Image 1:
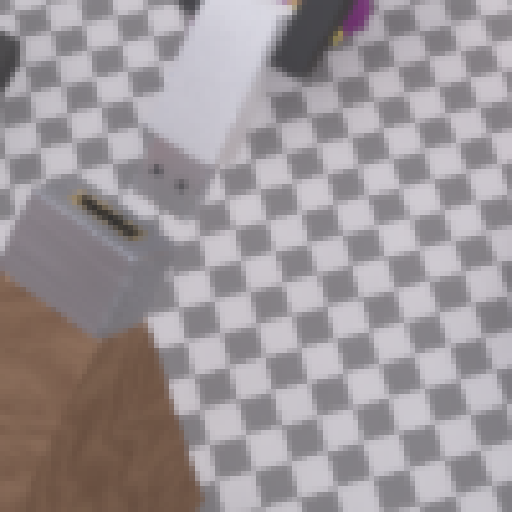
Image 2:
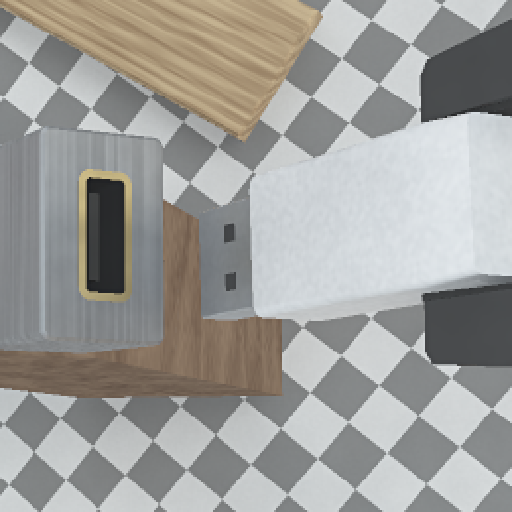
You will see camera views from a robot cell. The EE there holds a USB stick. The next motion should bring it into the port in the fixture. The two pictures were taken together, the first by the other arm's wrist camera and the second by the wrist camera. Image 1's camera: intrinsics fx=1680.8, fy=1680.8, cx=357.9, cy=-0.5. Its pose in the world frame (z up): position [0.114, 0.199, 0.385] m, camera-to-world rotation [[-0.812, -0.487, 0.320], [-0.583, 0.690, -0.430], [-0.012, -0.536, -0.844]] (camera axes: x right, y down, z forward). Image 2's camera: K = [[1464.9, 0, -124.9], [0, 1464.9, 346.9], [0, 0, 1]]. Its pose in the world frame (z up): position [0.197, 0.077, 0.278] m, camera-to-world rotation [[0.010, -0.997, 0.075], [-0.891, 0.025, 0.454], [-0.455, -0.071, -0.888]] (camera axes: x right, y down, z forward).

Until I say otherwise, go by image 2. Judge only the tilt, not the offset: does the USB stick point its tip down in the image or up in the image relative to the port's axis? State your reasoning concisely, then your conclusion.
Tip at x=215, y=266
30 mm back along its center line: x=412, y=219
If it were straight, that would be at x=412, y=229
The difference has a component of 10.0 px up in the image
At about 10.76 px/mm, that's 10.0 / 10.76 = 0.9 mm
Its back end leans asin(0.9 / 30) = 2° that way, so its tip points down in the image
So: down
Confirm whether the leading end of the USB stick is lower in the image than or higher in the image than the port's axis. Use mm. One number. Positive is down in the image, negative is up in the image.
+5.9
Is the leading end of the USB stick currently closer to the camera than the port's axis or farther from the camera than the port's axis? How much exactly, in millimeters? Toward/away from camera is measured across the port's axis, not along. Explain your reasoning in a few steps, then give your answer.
Image 2: tip at x=215, y=266, port at x=105, y=236
Image 1: tip at x=162, y=204, port at x=107, y=216
Let g be the gap along the axis, d the offset away from image 2's camera, and s the offset downward in image 2
s ≈ 5.9 mm
In image 2 it looks 11.0 mm out along the axis: 0.55 g + 0.83 d - 0.03 s = 11.0
In image 1 it looks 5.8 mm out along the axis: 0.93 g + 0.37 d - 0.06 s = 5.8
Solving: g = 1.7 mm, d = 12.3 mm
So: farther, 12.3 mm
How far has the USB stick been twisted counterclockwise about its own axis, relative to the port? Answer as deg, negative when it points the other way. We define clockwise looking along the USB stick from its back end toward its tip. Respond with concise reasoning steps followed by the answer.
Across its tip, its midline runs from x=213, y=213 to x=216, y=319
Matched to the port, that would run from x=213, y=213 to x=216, y=319
So it's rolled about 0°
So: 0
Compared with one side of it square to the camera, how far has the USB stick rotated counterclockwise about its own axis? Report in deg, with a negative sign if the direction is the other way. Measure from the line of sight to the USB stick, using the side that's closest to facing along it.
-15
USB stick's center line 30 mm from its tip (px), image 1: x=231, y=54
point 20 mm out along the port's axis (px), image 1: x=157, y=114
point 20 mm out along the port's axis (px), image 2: x=217, y=208
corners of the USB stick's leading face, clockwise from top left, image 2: x=197, y=212, x=230, y=215, x=233, y=320, x=200, y=319
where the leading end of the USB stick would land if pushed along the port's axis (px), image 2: x=205, y=268
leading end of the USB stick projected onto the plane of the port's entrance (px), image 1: x=158, y=213
